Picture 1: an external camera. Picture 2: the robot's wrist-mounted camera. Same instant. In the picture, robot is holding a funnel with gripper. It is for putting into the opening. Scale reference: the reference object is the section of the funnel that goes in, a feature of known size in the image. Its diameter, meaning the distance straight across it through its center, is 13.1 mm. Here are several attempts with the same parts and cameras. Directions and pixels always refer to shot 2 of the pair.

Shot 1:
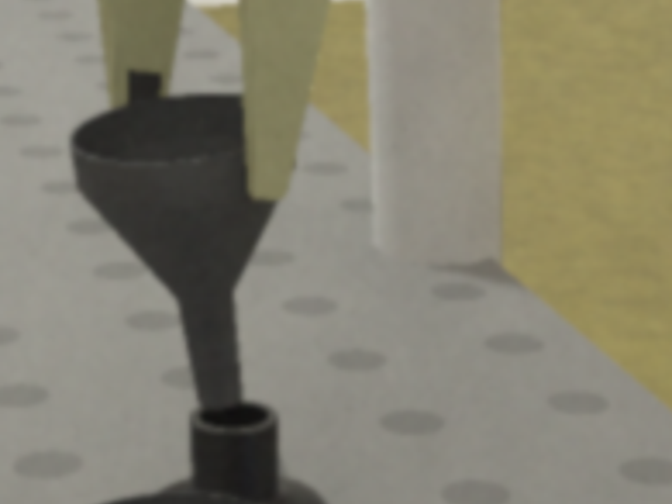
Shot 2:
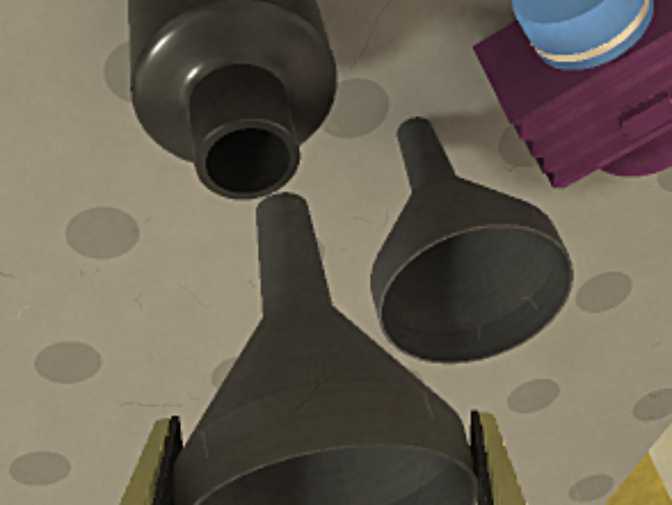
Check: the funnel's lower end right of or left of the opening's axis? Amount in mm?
Right, 5 mm
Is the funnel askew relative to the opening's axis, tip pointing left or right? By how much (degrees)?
Right, 1.5 degrees
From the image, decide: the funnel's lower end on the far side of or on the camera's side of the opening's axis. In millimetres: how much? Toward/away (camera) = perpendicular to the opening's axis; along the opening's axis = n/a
Far side, 7 mm
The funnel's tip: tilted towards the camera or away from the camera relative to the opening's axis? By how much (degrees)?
Towards, 6.5 degrees
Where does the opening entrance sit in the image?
[248, 161]

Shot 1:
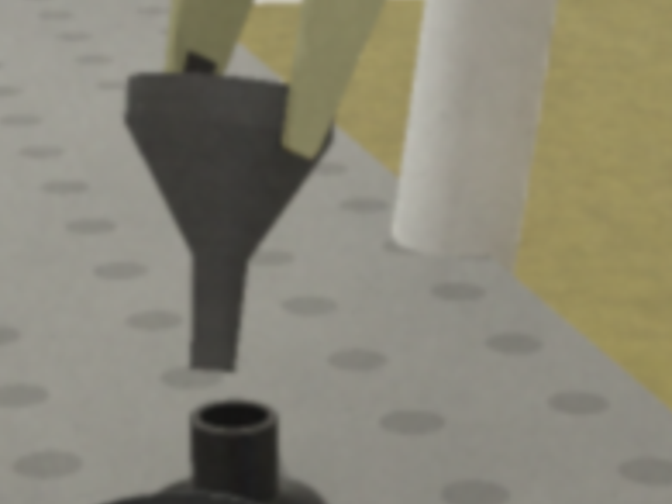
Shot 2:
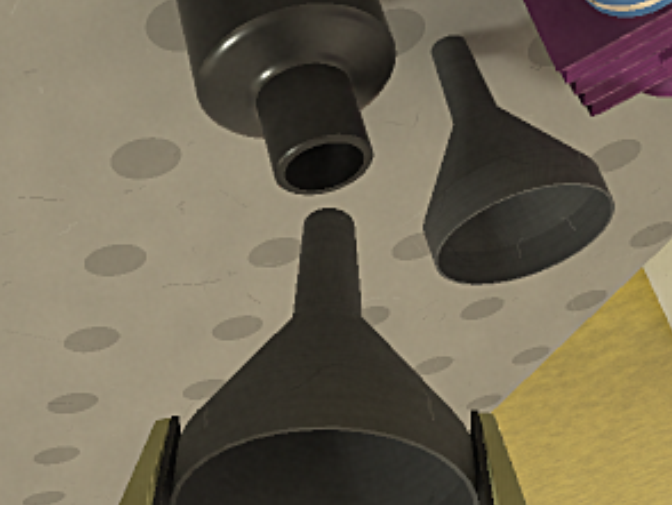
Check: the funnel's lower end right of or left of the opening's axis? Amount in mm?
Left, 2 mm
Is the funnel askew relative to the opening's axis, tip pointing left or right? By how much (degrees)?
Right, 11.3 degrees
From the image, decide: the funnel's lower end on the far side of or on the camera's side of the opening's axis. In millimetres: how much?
Far side, 4 mm
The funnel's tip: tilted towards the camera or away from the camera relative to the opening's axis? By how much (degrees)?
Away, 17.8 degrees
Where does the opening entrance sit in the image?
[324, 167]
